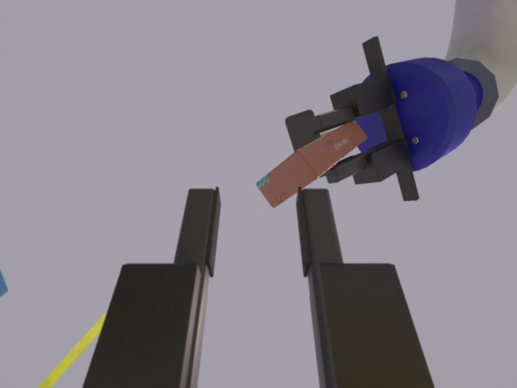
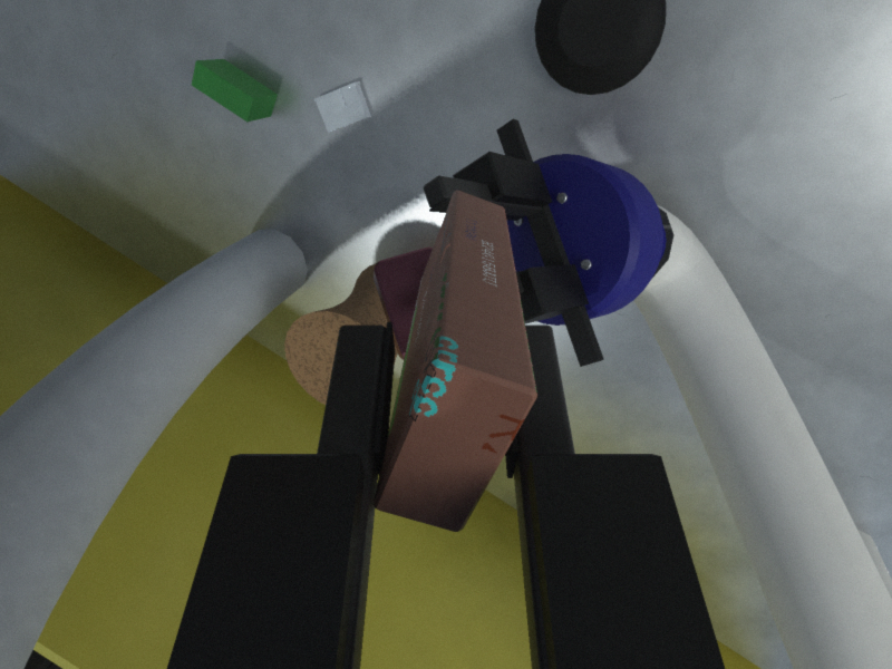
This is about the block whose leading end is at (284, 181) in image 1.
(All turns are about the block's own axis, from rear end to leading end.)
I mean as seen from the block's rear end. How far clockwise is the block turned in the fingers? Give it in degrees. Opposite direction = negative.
+20

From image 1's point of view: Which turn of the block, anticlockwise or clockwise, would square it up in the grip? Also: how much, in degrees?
20° clockwise
